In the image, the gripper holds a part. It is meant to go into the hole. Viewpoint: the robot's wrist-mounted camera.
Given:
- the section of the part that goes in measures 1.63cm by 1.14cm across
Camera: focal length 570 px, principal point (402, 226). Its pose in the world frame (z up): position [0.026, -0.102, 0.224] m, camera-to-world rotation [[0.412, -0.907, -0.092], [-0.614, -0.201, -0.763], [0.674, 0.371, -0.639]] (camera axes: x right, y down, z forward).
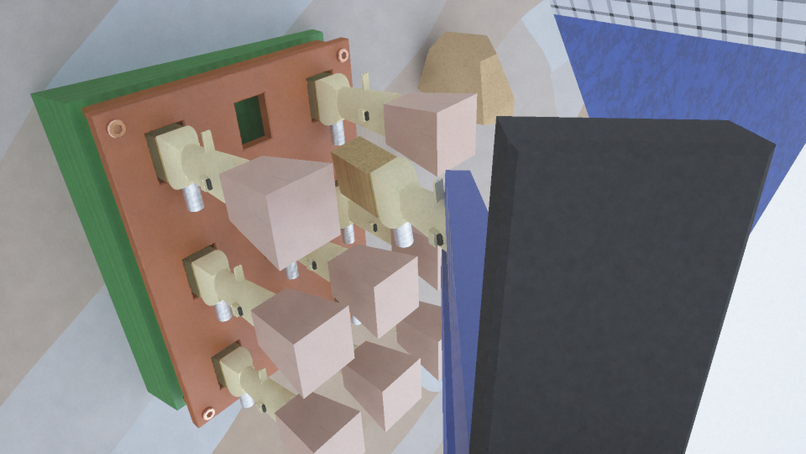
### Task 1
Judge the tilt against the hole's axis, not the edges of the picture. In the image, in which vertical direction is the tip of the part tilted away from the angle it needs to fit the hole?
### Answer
Up
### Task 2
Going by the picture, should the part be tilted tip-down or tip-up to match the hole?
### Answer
tip-down
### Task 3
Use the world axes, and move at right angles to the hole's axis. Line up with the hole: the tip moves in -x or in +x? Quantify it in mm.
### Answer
2.7 mm +x
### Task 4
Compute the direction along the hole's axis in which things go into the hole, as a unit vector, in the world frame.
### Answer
[-0.07, 0.09, -0.99]
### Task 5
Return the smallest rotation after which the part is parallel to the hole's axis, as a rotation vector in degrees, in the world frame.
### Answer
[5, 8, 0]
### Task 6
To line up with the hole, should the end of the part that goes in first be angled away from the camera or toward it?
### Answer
toward
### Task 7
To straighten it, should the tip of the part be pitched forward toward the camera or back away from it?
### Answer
The tip should be pitched forward toward the camera.
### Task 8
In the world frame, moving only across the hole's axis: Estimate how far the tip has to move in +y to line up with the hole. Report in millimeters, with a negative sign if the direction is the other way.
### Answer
-2.4
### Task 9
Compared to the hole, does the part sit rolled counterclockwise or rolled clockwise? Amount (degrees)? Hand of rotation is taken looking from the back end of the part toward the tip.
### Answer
10° counterclockwise
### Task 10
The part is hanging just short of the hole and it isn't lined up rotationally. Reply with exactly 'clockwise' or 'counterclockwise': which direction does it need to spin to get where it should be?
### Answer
clockwise
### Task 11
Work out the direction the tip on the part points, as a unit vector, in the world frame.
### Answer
[0.07, 0.01, -1.00]
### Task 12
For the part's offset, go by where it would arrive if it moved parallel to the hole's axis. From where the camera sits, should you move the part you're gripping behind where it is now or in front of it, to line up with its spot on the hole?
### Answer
Behind
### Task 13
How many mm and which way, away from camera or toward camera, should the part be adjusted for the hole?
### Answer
2.5 mm away from the camera.
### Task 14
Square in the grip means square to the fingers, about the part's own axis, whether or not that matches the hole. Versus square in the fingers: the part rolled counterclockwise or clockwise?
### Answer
counterclockwise
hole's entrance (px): (254, 121)
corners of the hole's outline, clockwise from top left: (234, 103), (264, 93), (272, 138), (244, 150)
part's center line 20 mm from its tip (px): (387, 188)
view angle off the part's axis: 44°
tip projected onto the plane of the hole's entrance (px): (247, 126)
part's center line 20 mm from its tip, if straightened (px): (394, 181)
